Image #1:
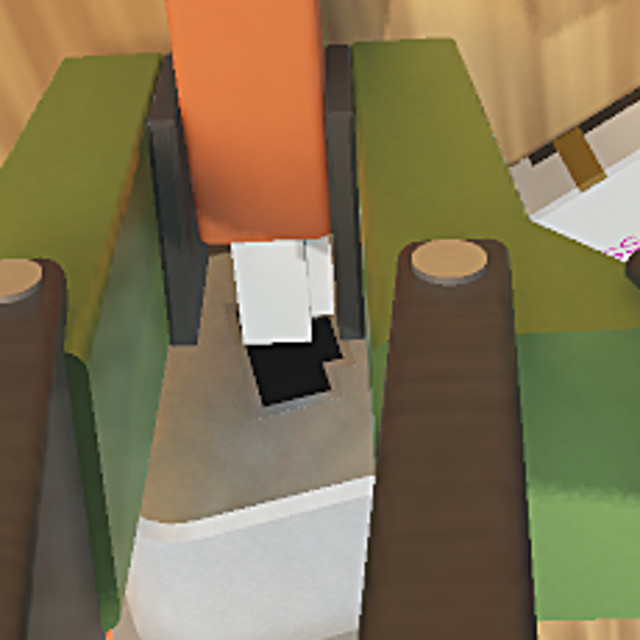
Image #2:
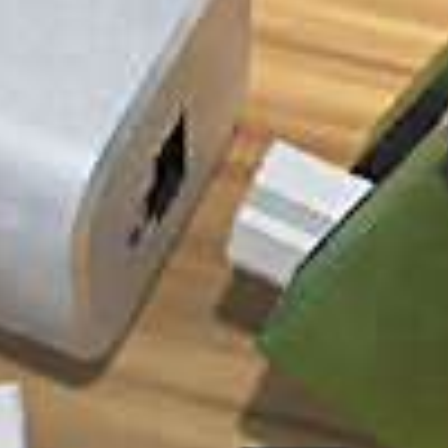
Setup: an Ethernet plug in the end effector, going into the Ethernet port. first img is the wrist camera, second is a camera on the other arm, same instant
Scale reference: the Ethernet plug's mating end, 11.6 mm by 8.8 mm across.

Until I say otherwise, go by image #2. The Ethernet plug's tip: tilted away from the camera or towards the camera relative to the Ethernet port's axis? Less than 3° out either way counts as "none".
towards
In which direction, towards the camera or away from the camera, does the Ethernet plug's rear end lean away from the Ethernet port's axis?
away
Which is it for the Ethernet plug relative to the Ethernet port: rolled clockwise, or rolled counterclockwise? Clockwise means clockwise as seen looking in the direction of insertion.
clockwise
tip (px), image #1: (278, 299)
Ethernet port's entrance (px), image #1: (282, 349)
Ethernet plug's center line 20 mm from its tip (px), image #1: (262, 148)
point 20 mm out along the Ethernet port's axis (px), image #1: (273, 229)
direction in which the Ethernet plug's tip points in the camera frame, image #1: [0.08, 0.80, 0.59]
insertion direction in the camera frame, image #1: [0.06, 0.72, 0.69]
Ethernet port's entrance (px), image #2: (170, 169)
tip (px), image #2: (249, 200)
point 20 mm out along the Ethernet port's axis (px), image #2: (358, 240)
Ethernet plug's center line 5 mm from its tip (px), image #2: (295, 222)
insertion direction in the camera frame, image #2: [-0.89, -0.33, 0.30]
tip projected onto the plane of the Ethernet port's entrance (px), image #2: (170, 170)
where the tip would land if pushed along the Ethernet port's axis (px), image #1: (281, 348)
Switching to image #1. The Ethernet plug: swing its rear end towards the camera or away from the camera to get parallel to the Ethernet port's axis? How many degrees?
8° towards
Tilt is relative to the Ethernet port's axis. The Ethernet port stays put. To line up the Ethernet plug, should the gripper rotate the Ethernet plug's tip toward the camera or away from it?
Rotate the tip 8° away from the camera.
